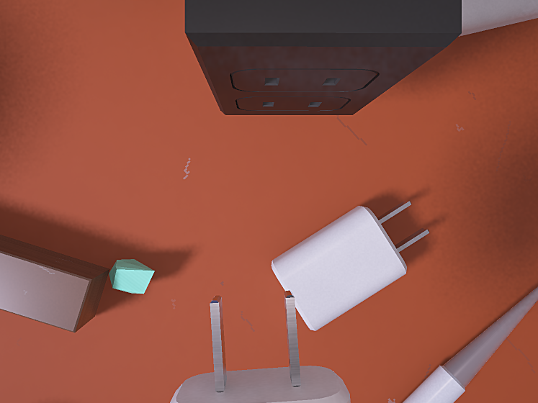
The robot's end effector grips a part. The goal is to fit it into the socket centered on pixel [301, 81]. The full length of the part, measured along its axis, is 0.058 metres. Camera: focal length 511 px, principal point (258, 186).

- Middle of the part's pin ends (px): (252, 295)
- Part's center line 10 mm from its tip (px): (256, 353)
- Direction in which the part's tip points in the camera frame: [-0.07, -1.00, 0.06]
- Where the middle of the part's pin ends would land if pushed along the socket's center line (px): (252, 58)
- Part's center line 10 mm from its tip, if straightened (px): (252, 352)

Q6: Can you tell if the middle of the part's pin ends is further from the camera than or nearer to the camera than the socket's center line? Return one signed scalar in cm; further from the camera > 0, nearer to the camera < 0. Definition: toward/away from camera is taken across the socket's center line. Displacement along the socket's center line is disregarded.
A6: -2.06

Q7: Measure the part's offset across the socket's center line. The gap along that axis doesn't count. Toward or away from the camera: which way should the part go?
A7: Away from the camera

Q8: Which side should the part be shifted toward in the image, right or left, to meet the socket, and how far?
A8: Right, 9.4 mm

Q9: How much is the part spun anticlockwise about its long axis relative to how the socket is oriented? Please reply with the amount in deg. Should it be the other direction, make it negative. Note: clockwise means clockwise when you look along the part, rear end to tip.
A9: 0

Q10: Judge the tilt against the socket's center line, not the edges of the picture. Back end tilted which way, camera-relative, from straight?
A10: Toward the camera.

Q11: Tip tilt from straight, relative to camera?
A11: 4° away from the camera.
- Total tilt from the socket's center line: 5°
